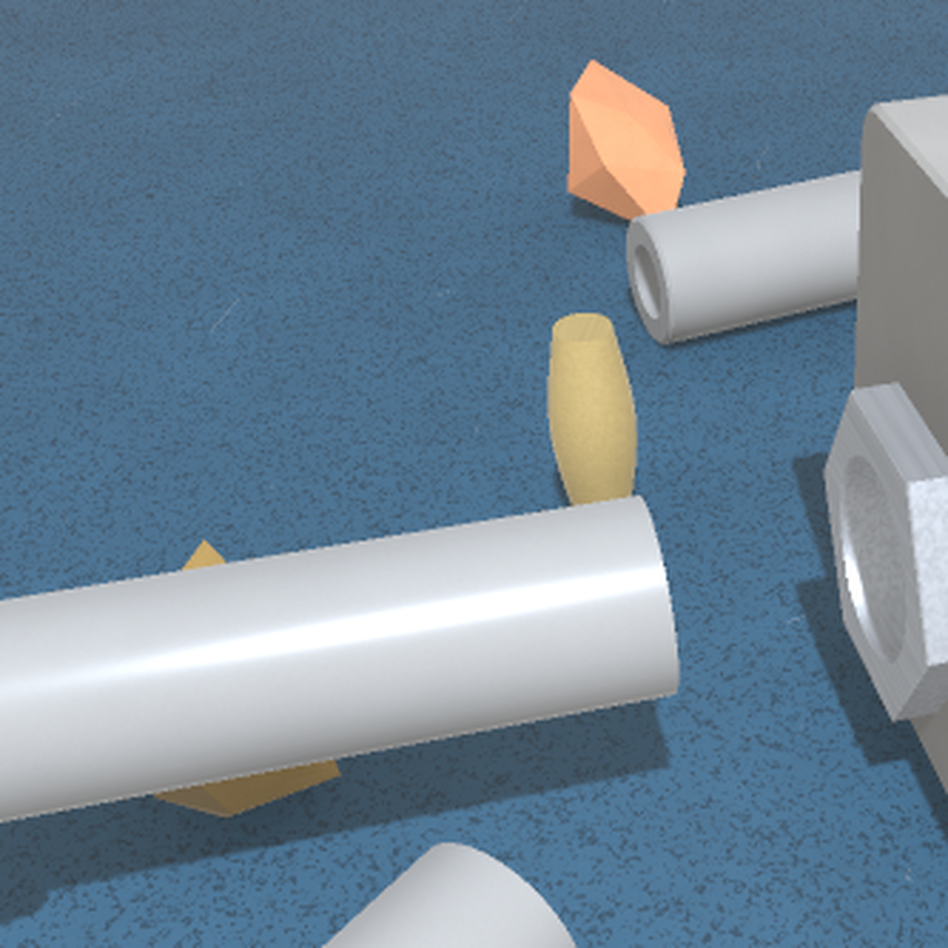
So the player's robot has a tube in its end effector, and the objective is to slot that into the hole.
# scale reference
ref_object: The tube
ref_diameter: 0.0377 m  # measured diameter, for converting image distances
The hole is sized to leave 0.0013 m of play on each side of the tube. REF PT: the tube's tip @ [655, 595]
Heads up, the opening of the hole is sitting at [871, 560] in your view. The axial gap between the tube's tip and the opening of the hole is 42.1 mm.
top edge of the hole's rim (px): [854, 456]
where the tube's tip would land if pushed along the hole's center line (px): [869, 558]
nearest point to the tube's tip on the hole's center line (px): [657, 598]
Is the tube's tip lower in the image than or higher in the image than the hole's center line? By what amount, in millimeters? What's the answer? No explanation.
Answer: 1 mm higher
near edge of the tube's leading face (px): [669, 593]
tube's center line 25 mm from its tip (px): [523, 619]
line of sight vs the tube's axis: 83°
